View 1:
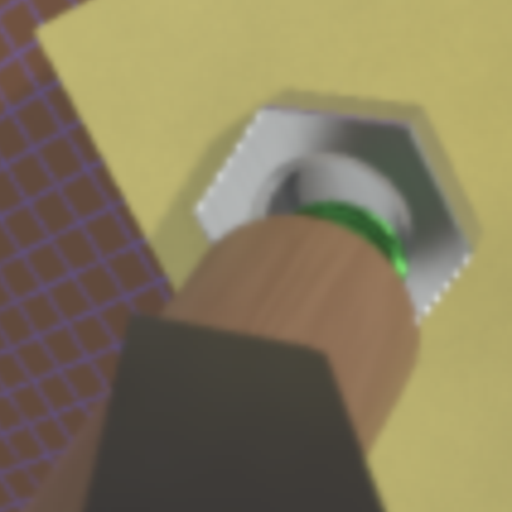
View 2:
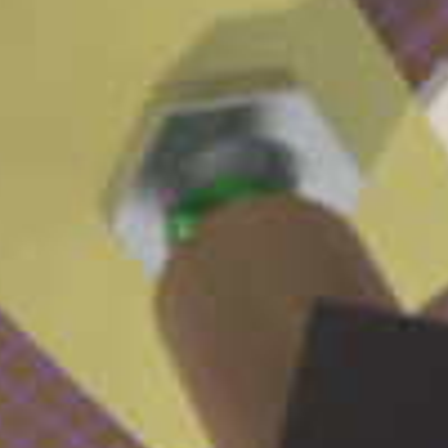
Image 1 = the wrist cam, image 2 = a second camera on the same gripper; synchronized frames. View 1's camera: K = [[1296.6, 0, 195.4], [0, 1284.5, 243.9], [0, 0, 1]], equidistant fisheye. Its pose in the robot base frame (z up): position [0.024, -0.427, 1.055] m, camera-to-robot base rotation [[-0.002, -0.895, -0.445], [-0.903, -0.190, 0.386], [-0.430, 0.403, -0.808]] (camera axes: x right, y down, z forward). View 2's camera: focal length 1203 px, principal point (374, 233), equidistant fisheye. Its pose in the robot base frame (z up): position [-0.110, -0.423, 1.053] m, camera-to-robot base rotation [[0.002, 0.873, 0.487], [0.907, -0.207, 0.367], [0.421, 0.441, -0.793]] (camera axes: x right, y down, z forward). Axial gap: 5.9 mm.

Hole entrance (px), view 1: (329, 233)
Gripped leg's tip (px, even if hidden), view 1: (340, 261)
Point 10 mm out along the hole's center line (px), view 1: (306, 267)
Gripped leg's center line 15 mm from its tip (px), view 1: (301, 324)
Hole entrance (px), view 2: (240, 206)
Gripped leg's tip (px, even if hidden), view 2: (229, 230)
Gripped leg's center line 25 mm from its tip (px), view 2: (290, 344)
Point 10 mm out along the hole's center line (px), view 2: (261, 248)
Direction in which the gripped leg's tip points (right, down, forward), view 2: [-0.34, -0.46, 0.82]
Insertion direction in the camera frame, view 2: [-0.33, -0.51, 0.80]
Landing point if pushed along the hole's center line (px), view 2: (217, 206)
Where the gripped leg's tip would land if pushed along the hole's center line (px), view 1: (353, 242)
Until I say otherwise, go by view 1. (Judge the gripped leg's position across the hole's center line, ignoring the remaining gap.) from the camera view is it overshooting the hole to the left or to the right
to the right
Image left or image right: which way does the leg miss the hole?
Image right
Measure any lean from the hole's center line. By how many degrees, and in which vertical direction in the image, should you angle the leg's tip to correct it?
2.9° down
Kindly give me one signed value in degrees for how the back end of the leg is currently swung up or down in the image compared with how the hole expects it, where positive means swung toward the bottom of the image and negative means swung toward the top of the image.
+2.9°
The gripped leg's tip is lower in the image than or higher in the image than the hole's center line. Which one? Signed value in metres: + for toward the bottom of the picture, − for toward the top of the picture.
0.0006
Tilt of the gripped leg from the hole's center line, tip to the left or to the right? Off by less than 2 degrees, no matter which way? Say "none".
none
